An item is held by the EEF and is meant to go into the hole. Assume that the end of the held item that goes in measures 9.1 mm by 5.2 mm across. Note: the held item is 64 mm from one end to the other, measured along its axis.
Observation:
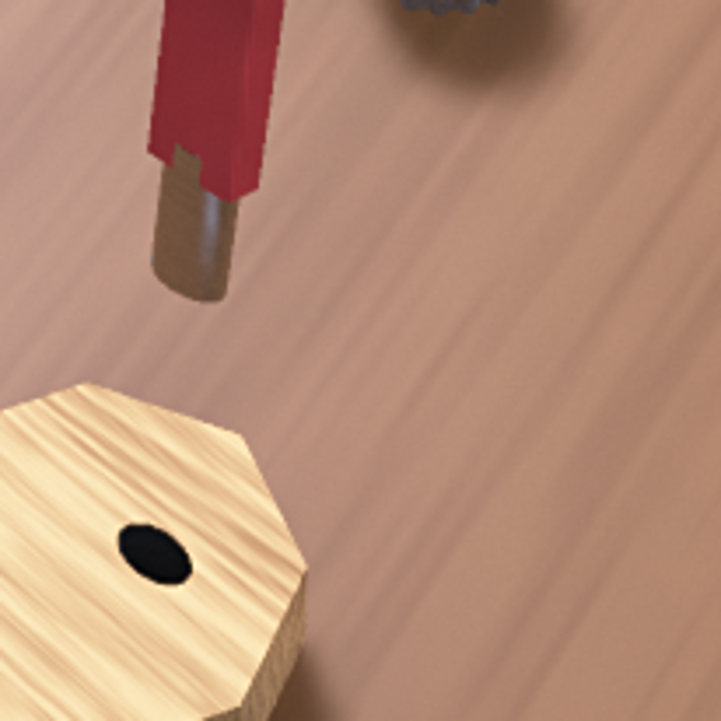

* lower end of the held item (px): (188, 279)
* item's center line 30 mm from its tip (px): (221, 22)
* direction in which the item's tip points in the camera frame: [-0.11, 0.79, 0.60]
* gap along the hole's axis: 55.0 mm
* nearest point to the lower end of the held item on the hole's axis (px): (141, 247)
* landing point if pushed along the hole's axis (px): (196, 584)
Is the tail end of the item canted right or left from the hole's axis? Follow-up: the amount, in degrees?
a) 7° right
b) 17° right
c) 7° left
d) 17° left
a
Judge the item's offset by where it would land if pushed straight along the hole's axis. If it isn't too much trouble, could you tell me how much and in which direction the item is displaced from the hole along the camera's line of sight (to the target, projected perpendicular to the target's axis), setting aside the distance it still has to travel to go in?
4.2 mm toward the camera
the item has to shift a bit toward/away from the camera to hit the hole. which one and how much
away, 4.2 mm
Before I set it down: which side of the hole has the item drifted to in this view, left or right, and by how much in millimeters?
Right, 4.4 millimeters
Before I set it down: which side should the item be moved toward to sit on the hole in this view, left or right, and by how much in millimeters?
Left, 4.4 millimeters
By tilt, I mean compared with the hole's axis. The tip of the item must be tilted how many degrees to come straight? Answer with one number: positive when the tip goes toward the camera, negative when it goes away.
-16°
